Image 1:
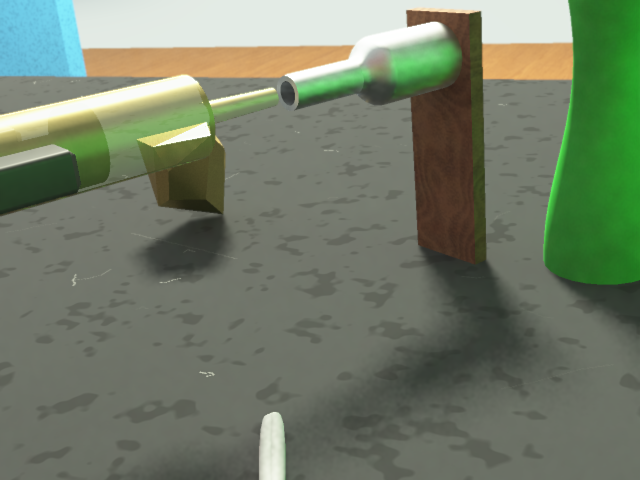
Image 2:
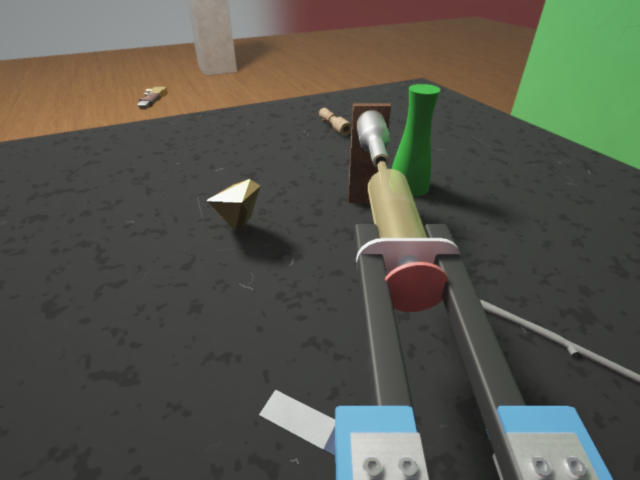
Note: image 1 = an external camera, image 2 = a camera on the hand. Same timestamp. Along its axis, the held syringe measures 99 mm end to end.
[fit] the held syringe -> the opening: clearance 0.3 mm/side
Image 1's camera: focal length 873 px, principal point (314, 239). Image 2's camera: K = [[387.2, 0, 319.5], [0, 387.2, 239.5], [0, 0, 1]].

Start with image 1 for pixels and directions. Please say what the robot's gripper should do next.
It's lined up and straight, so push it straight in.
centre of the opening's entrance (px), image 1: (287, 93)
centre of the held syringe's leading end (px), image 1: (273, 97)
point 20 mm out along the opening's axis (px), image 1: (223, 109)
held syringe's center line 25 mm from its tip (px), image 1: (190, 117)
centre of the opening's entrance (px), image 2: (380, 161)
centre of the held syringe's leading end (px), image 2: (381, 165)
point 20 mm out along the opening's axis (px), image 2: (385, 178)
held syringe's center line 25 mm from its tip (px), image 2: (387, 187)
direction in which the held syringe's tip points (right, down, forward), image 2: [0.00, -0.62, 0.79]
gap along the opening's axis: 5 mm
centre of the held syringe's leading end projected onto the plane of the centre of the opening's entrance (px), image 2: (380, 161)
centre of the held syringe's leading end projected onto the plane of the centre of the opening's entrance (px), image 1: (287, 93)

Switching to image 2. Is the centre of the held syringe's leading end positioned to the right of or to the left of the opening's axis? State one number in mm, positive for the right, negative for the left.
0
